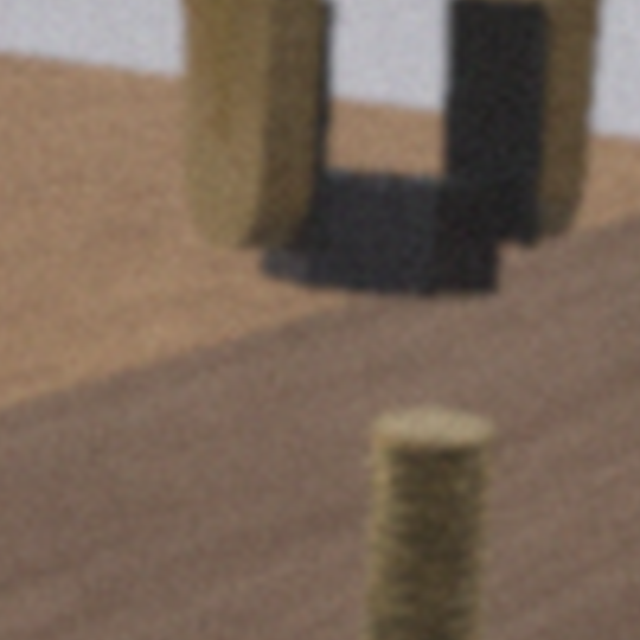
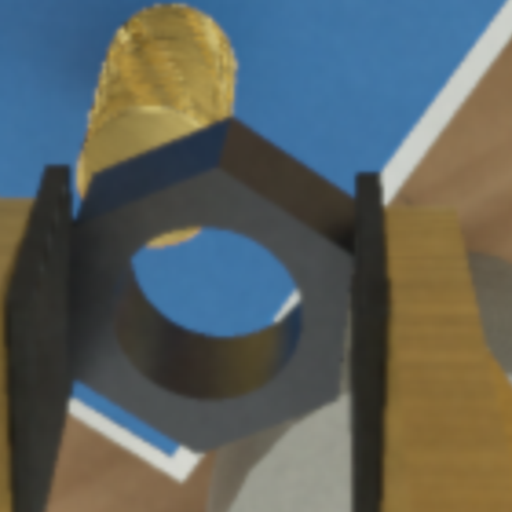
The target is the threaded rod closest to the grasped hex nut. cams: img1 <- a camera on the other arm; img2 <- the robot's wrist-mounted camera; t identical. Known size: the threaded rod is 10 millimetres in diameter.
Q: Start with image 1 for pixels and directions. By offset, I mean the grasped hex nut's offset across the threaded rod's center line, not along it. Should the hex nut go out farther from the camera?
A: Yes
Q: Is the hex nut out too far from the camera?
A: No
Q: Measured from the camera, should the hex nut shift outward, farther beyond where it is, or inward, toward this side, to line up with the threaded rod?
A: Outward
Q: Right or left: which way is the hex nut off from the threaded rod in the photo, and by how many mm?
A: Left, 5 mm
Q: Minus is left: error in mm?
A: -5 mm
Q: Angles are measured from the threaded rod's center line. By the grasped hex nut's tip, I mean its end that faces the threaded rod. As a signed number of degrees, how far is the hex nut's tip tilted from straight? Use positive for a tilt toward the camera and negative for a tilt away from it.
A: +7°
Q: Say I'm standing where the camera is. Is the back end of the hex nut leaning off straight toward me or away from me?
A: Away
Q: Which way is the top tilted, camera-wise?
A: Away from the camera.
